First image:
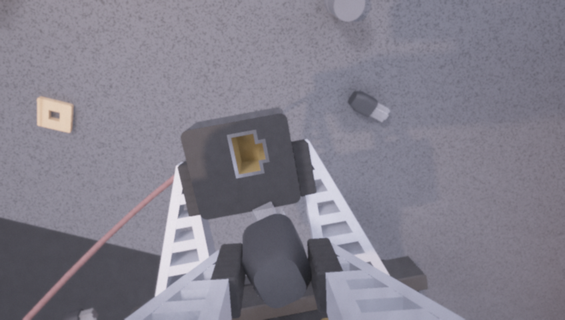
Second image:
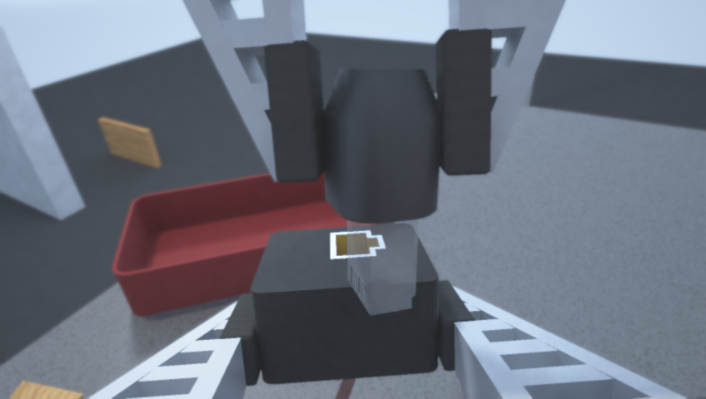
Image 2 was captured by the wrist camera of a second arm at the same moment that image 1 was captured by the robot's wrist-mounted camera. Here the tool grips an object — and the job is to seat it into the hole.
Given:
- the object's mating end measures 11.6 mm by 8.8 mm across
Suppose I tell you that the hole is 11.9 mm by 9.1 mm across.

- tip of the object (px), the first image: (269, 220)
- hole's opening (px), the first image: (245, 154)
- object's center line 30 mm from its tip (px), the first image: (278, 272)
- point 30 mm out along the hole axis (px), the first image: (239, 185)
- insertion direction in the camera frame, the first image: [-0.05, -0.23, 0.97]
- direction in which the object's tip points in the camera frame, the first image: [-0.10, -0.23, 0.97]
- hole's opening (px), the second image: (351, 243)
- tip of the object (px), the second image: (377, 294)
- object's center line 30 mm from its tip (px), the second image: (380, 104)
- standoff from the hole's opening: 0.5 mm
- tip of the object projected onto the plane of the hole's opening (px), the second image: (377, 296)
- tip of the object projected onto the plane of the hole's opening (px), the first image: (269, 219)

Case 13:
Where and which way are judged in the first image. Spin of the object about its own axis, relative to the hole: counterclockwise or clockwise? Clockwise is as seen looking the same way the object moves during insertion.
counterclockwise

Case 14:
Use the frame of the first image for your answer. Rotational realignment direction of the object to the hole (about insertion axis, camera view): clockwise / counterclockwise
clockwise

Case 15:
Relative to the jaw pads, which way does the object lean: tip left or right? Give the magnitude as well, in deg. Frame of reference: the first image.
left, 3.6°

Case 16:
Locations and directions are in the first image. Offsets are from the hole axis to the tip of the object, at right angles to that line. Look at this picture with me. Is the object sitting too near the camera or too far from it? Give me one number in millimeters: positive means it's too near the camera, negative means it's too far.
-21.5 mm

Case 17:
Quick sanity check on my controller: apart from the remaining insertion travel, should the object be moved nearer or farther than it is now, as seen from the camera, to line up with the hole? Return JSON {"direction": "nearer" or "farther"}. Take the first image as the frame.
{"direction": "nearer"}
